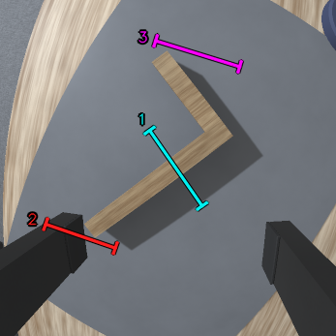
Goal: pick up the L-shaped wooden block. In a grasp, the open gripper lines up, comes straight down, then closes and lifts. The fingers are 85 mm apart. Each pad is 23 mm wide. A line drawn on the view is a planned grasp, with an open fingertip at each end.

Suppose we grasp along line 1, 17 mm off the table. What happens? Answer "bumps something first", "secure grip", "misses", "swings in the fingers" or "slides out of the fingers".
secure grip
